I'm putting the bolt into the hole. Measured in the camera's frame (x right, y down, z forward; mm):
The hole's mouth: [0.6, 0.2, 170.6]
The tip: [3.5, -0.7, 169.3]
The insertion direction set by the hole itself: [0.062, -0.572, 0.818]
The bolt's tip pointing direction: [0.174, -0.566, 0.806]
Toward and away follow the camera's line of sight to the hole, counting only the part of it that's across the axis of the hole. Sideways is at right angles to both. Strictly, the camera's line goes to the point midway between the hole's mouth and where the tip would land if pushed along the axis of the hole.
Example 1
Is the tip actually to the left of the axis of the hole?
No
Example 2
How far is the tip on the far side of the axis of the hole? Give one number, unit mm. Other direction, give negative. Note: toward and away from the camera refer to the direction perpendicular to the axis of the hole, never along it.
-1.7
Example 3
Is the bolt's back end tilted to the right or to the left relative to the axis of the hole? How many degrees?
6.5 deg left
